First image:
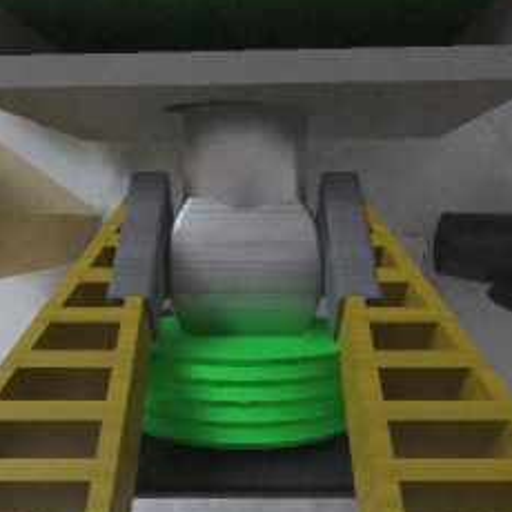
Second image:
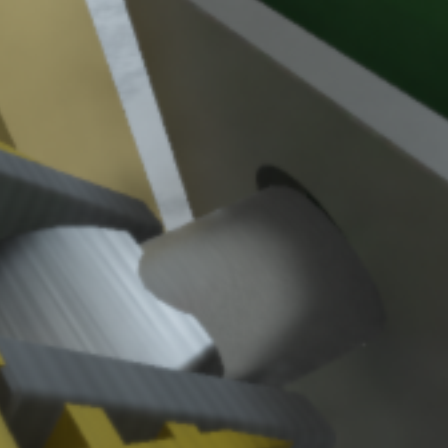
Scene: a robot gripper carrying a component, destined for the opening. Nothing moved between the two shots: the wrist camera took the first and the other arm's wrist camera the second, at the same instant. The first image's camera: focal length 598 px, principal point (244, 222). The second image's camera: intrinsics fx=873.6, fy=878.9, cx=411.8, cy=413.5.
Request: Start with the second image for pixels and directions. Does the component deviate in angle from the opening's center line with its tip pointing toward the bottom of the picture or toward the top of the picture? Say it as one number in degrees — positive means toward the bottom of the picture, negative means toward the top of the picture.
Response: 0

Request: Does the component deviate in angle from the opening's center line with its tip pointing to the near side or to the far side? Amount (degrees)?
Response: 0 degrees

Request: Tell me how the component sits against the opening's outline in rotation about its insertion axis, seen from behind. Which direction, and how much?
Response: Clockwise, 4 degrees

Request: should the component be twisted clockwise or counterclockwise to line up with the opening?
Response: counterclockwise

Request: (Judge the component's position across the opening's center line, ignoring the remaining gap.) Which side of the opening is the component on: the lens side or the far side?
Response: the lens side

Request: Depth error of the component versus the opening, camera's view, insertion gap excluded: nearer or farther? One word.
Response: nearer
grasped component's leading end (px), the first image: (244, 109)
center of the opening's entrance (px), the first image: (223, 108)
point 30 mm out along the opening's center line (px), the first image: (223, 239)
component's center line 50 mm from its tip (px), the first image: (244, 326)
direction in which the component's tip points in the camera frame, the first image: [0.00, -1.00, -0.01]
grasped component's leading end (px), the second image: (327, 257)
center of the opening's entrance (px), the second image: (308, 235)
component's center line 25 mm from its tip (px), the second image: (148, 344)
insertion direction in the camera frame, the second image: [0.82, -0.47, 0.34]
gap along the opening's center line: 0.2 mm
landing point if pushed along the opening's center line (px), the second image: (328, 257)
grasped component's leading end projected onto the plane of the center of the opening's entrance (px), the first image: (244, 108)

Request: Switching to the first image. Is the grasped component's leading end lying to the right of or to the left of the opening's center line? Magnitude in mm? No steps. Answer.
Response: right, 4.8 mm

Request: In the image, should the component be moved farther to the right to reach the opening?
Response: No
